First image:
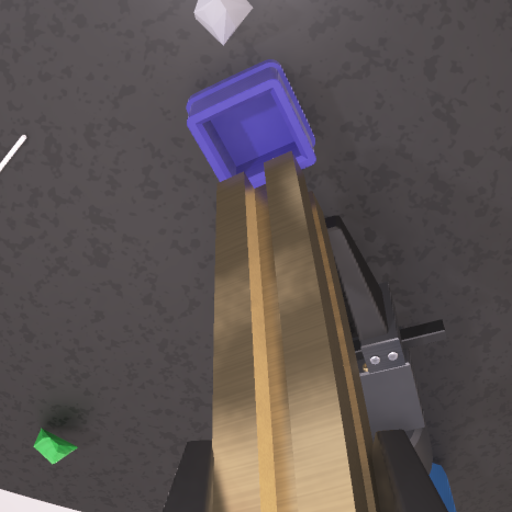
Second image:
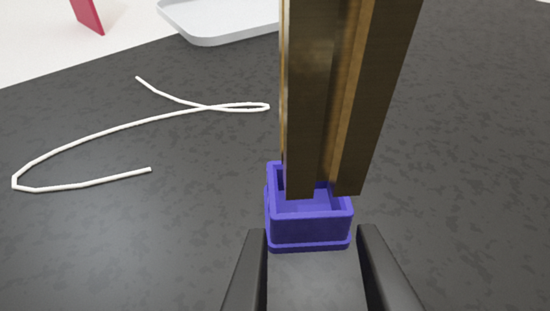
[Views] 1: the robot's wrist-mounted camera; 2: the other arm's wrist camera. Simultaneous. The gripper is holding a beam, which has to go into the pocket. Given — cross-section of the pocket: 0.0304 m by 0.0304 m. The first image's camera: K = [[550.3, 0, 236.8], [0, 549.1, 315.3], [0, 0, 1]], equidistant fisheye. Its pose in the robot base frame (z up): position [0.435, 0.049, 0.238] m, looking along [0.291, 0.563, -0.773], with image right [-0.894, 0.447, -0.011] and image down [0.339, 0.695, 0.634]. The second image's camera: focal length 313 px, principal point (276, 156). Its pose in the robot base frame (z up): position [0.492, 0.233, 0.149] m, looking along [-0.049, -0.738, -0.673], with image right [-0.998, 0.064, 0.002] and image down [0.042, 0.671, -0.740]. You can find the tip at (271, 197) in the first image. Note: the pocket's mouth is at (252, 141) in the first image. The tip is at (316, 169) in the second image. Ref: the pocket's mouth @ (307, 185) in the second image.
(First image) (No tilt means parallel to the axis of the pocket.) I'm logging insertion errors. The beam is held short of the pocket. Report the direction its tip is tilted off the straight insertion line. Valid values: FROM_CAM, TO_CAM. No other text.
TO_CAM
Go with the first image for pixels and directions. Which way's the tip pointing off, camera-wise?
Toward the camera.
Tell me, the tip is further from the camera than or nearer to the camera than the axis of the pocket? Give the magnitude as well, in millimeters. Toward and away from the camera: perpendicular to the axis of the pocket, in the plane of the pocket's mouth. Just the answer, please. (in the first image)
Further, 13.1 mm
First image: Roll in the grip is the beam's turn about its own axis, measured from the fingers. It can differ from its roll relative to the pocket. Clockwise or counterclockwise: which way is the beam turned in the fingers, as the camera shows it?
counterclockwise
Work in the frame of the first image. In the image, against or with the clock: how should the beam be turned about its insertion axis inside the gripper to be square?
with the clock
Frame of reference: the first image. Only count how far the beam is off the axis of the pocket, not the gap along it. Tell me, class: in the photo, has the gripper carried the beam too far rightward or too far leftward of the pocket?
It has carried it too far rightward.
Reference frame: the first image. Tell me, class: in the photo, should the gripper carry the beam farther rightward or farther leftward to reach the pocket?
It should carry it farther leftward.
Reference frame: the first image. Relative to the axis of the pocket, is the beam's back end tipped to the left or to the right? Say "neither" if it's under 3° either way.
neither
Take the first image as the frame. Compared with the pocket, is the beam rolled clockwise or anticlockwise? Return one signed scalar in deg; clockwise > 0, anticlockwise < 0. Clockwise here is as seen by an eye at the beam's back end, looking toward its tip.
-1
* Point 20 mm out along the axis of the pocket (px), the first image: (253, 160)
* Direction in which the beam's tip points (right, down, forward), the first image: [-0.02, -0.71, 0.71]
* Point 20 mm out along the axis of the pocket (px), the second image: (310, 157)
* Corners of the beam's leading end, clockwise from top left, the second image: (279, 146), (343, 142), (359, 195), (285, 200)
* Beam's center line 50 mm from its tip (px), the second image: (330, 67)
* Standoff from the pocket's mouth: 26.4 mm
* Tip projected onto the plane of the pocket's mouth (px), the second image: (312, 207)
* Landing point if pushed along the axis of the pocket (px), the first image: (268, 169)
